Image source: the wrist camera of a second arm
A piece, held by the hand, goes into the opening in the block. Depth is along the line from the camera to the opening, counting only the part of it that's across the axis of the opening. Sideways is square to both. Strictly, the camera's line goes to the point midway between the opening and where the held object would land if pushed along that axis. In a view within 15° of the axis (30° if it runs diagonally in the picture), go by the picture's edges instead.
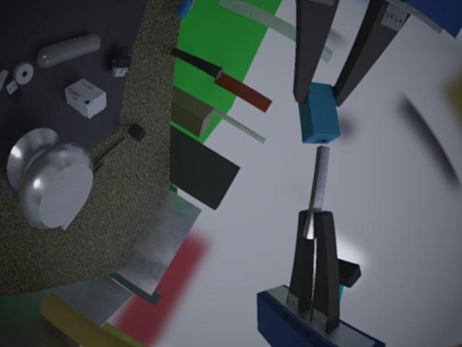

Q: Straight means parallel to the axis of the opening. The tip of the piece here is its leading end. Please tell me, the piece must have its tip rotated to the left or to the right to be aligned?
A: To the left.
